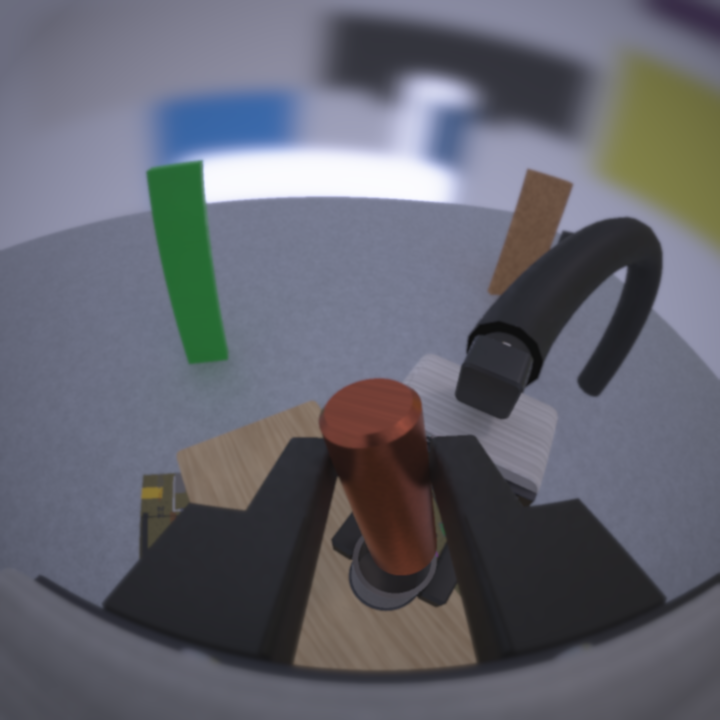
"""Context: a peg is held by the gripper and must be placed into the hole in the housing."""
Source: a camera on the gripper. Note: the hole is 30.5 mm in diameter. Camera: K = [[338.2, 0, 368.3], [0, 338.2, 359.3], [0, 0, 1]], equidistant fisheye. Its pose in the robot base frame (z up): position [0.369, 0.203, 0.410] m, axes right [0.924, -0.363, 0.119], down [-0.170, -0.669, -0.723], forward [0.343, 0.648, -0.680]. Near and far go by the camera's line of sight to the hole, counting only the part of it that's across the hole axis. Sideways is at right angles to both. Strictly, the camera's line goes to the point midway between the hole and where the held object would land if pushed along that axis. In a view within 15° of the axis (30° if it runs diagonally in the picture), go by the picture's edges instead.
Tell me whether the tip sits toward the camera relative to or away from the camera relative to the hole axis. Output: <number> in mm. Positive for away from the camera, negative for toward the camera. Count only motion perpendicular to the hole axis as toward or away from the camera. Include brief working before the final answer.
Tip at [404, 548], hole at [395, 558]
Gap along the axis ≈ 13.0 mm
Pushed straight in, it lands at [399, 556]
Its miss has a component of 3.8 px away from the camera
Scale that way ≈ 2.24 px/mm
Offset = 3.8 / 2.24 = 1.7 mm
Answer: 1.7

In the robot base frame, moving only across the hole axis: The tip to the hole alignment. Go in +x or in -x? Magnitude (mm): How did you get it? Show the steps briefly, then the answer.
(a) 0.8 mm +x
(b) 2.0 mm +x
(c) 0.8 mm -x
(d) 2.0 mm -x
Move right ≈ -1.1 mm, along [0.65, -0.76, 0.07]
Move away from the camera ≈ -1.7 mm, along [0.76, 0.65, 0.00]
x: -1.1 × 0.65 + -1.7 × 0.76 = -2.0 mm
Answer: d

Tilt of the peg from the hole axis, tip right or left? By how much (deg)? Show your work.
Tip at [404, 548]
50 mm back along its center line: [383, 464]
If it were straight, that would be at [432, 492]
The difference has a component of 57.7 px left
At about 3.74 px/mm, that's 57.7 / 3.74 = 15.4 mm
Its back end leans asin(15.4 / 50) = 18° that way, so its tip points right
Answer: Right, 18 deg

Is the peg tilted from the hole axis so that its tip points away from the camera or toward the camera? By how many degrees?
Toward, 3 deg

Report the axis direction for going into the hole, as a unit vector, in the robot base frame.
[0.04, -0.05, -1.00]

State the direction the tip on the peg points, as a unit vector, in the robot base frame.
[0.20, -0.32, -0.93]

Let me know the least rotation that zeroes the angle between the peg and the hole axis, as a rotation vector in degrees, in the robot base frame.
[16, 9, 0]
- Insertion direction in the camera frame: [-0.06, 0.75, 0.66]
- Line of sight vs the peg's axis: 28 deg
